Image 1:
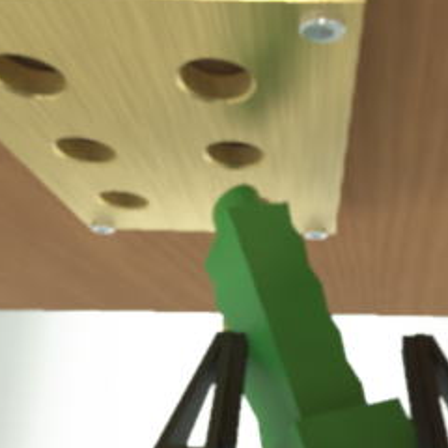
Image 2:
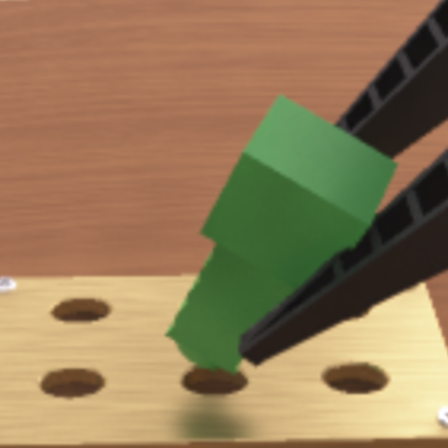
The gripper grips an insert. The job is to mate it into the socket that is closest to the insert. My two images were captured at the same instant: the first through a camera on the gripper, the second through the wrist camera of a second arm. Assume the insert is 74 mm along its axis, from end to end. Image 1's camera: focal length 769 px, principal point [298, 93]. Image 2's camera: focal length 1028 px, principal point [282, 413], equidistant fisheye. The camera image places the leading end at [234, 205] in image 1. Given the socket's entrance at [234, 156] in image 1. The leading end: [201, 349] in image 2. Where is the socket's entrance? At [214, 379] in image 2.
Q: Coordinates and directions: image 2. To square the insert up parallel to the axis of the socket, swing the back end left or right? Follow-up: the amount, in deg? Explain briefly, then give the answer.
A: Leading end at [201, 349]
50 mm back along its center line: [275, 231]
If it were straight, that would be at [203, 164]
The difference has a component of 72.4 px right
At about 4.85 px/mm, that's 72.4 / 4.85 = 14.9 mm
Its back end leans asin(14.9 / 50) = 17° that way, so its leading end points left
=> left, 17°
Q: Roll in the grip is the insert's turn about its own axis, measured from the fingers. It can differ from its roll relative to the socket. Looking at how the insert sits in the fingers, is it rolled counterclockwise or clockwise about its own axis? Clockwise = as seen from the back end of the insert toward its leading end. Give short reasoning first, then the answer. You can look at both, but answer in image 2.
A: Across its leading end, its midline runs from [177, 336] to [225, 363]
Square in the fingers, that would run from [174, 343] to [227, 356]
So it's rolled about 19° clockwise
=> clockwise
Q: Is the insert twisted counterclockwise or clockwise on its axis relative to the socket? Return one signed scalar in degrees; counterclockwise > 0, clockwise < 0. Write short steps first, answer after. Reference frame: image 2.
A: Across its leading end, its midline runs from [177, 336] to [225, 363]
Matched to the socket, that would run from [174, 344] to [227, 354]
So it's rolled about 22° clockwise
=> -22
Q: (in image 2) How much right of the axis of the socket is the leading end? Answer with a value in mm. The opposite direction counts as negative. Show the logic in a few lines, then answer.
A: Leading end at [201, 349], socket at [214, 379]
Gap along the axis ≈ 9.3 mm
Pushed straight in, it lands at [201, 379]
Its miss has a component of 13.4 px left
Scale that way ≈ 4.07 px/mm
Offset = 13.4 / 4.07 = 3.3 mm
=> -3.3
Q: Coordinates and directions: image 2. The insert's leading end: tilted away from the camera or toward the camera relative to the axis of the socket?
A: away
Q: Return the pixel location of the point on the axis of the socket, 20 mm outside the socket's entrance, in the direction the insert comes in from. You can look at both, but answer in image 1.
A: [228, 255]
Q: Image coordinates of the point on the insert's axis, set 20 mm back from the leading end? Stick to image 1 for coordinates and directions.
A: [265, 291]
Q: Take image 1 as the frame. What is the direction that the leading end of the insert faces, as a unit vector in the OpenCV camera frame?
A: [-0.34, -0.70, 0.63]
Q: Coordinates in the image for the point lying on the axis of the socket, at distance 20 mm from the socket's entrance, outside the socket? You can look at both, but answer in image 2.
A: [215, 313]
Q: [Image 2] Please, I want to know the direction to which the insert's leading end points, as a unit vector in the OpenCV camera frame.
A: [-0.36, 0.42, 0.83]
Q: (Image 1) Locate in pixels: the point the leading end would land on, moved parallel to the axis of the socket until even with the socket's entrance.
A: [237, 161]
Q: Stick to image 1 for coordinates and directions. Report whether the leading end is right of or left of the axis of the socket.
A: right
